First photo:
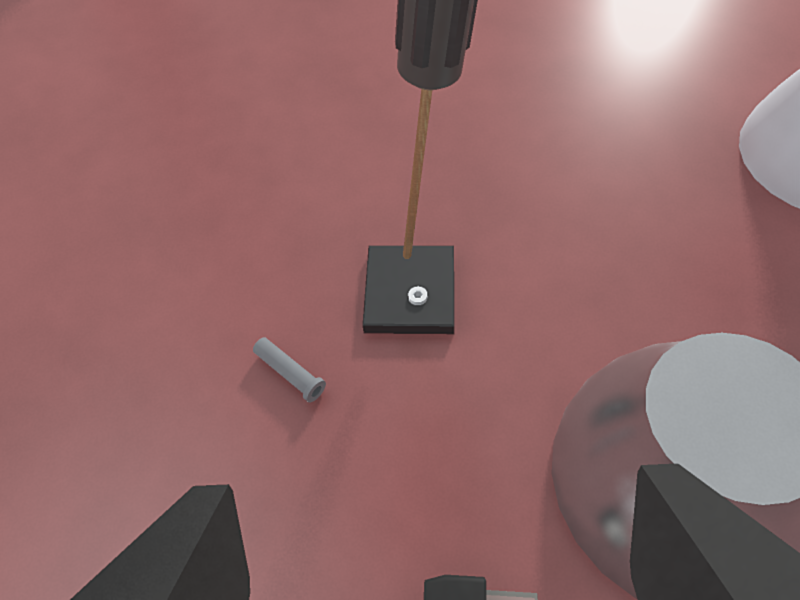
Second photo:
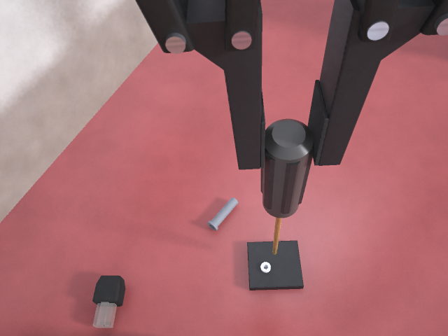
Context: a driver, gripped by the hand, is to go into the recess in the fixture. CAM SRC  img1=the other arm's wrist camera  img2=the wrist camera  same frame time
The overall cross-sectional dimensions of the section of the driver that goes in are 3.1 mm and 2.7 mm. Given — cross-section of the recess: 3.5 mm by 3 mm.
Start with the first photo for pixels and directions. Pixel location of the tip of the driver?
(406, 256)

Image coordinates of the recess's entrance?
(417, 294)

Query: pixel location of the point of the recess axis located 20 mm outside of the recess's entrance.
(416, 262)

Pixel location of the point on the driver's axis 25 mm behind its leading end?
(412, 212)

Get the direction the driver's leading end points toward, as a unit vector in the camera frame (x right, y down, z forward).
[-0.06, 0.54, 0.84]

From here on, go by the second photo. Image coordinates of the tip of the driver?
(274, 252)

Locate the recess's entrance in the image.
(265, 266)

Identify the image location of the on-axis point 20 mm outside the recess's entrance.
(266, 256)

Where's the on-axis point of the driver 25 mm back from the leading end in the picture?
(275, 241)

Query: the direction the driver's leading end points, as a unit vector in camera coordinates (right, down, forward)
[0.09, 0.49, 0.87]

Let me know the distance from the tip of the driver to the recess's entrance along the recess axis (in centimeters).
1.60

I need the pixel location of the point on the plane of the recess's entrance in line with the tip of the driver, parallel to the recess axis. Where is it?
(273, 261)

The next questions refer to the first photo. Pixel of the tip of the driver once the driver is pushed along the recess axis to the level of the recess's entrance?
(408, 281)

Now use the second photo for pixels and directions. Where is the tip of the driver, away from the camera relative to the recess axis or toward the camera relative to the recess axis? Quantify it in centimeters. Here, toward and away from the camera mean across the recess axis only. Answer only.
0.46 cm away

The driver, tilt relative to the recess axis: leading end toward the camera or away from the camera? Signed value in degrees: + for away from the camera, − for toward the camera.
6.1

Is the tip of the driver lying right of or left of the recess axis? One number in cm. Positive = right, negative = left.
0.52

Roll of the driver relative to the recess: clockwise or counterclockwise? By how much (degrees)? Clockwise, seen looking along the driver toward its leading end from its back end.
Hard to tell from this view: somewhere between 27.0° clockwise and 7.0° counterclockwise. A closer look or another angle would help.

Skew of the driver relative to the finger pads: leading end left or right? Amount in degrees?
0.8° right
